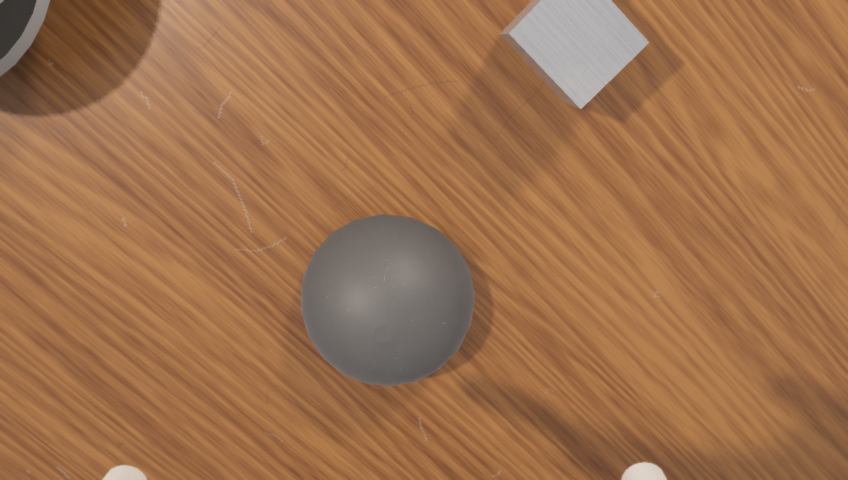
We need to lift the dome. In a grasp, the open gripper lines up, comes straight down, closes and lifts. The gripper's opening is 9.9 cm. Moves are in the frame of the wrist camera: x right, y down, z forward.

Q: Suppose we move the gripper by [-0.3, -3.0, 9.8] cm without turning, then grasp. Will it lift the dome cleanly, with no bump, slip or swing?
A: Yes

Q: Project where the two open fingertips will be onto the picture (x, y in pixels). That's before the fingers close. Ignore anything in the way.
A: [254, 297] and [530, 295]

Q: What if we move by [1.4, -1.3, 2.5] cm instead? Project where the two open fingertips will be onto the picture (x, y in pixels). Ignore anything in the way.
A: [248, 392] and [643, 390]

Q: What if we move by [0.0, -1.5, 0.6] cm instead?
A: [163, 402] and [610, 399]

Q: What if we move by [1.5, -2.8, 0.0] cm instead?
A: [222, 349] and [689, 346]

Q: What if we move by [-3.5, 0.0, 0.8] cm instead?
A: [13, 465] and [452, 462]
